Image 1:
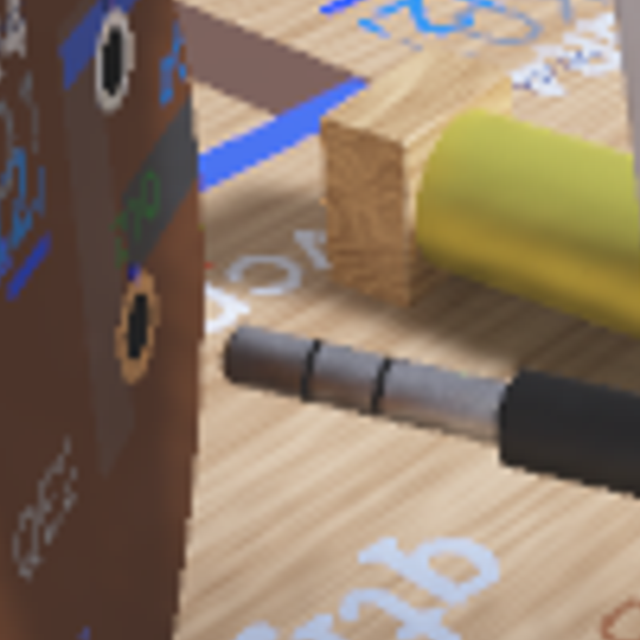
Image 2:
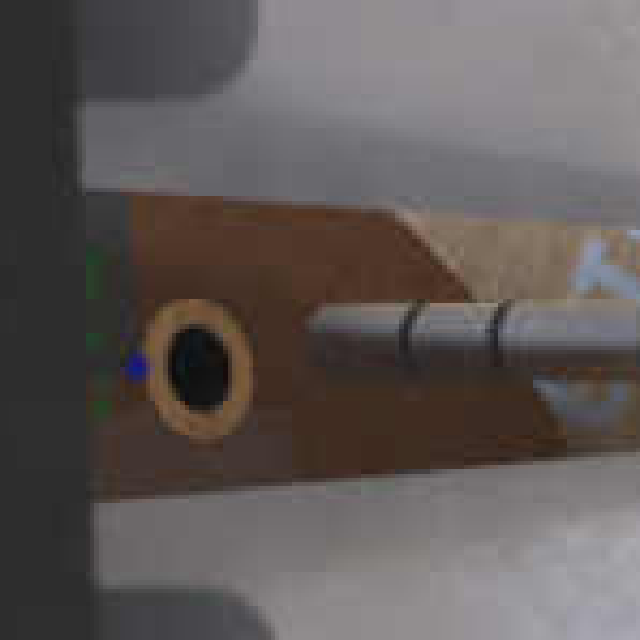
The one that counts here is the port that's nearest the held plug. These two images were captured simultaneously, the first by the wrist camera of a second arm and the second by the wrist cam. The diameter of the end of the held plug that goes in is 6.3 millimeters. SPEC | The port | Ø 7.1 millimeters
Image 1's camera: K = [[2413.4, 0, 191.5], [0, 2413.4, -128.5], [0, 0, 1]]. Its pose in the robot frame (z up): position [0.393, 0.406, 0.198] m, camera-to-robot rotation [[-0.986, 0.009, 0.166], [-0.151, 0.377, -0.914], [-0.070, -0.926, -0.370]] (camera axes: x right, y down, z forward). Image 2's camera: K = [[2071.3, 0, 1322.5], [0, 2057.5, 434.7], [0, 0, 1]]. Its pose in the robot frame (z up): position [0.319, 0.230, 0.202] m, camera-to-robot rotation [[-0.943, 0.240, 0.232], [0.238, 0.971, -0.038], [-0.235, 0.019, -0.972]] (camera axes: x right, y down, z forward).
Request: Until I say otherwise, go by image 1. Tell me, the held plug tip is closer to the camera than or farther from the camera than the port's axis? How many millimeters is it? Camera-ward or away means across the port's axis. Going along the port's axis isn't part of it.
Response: farther, 2.5 mm

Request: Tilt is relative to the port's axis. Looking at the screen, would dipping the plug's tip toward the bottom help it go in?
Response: Yes

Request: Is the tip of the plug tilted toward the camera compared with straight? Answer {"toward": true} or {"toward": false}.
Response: {"toward": false}

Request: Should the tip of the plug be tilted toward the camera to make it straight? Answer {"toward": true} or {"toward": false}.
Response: {"toward": true}
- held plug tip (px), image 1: (229, 352)
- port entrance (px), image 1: (137, 326)
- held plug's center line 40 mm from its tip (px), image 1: (613, 439)
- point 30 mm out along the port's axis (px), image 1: (422, 359)
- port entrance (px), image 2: (198, 368)
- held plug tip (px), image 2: (321, 343)
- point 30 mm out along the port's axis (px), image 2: (529, 333)
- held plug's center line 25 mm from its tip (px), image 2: (611, 341)
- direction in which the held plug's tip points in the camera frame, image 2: [-0.98, 0.00, 0.17]
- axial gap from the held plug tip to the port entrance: 9.4 mm
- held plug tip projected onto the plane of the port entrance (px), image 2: (222, 354)
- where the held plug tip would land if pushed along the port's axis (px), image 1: (143, 342)

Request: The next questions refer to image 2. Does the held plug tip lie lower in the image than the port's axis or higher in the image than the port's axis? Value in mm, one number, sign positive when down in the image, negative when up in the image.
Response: -0.9

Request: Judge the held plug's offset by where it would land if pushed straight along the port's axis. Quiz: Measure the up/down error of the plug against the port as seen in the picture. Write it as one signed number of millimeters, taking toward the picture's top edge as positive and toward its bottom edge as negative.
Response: +0.9 mm

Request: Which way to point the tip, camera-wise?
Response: Away from the camera.

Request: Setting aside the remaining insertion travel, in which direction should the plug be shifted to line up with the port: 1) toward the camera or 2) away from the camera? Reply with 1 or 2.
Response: 1

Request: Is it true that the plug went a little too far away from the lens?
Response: Yes
